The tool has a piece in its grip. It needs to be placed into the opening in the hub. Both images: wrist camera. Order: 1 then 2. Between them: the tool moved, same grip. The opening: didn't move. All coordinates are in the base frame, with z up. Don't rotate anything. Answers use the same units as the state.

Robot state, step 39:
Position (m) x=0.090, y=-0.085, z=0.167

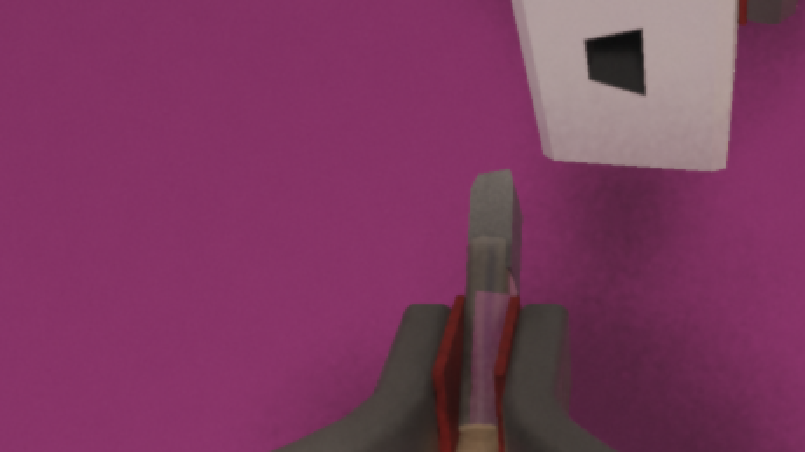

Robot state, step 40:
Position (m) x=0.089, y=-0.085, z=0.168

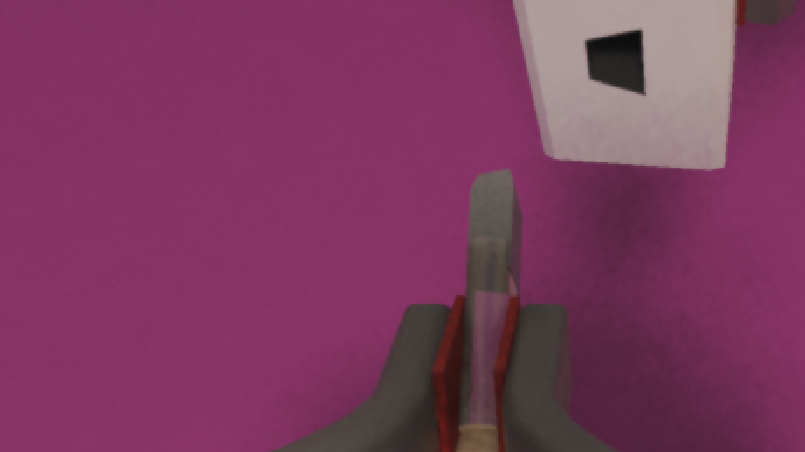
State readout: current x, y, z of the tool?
x=0.089, y=-0.085, z=0.168

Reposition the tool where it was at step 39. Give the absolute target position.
x=0.090, y=-0.085, z=0.167
